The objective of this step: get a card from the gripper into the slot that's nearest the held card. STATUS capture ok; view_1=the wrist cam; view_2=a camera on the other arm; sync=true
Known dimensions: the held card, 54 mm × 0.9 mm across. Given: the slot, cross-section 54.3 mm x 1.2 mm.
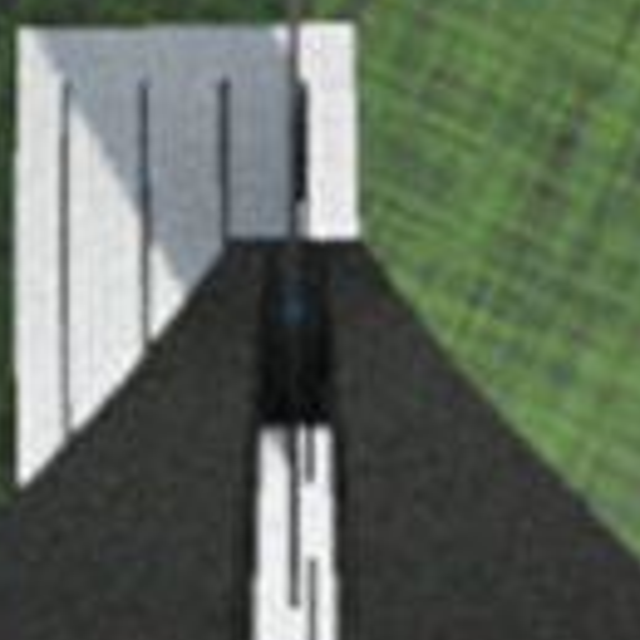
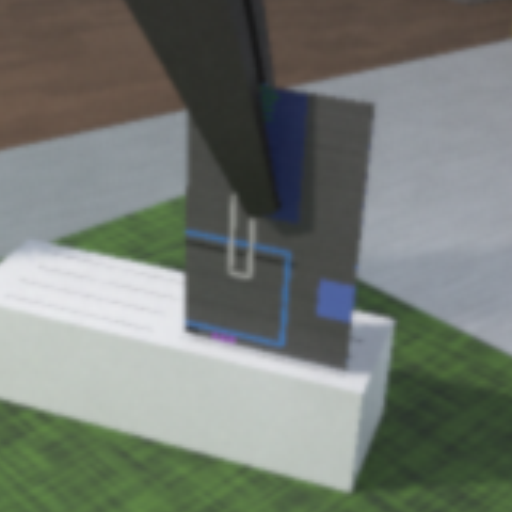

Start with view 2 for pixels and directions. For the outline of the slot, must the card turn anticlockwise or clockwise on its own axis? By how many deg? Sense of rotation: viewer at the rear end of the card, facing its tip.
Anticlockwise, 1°
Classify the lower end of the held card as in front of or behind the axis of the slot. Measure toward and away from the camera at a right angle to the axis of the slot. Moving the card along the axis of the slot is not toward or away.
Behind
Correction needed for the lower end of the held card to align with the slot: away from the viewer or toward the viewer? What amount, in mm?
Toward, 1.2 mm
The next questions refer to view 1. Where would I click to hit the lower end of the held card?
x=297, y=278
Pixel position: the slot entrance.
x=307, y=280
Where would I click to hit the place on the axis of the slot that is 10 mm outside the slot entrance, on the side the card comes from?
x=307, y=278
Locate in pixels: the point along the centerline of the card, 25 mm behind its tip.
x=296, y=274
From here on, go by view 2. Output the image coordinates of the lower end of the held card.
x=263, y=350
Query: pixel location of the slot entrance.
x=261, y=356
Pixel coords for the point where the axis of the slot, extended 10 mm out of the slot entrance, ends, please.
x=263, y=329
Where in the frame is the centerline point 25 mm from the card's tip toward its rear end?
x=267, y=281
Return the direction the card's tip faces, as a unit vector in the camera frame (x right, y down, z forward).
[-0.05, 0.88, 0.47]
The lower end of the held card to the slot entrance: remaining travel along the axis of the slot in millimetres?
1.3 mm
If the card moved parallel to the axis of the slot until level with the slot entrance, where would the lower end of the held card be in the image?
x=263, y=354
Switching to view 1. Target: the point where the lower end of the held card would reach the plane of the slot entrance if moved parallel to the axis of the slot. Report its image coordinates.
x=297, y=279
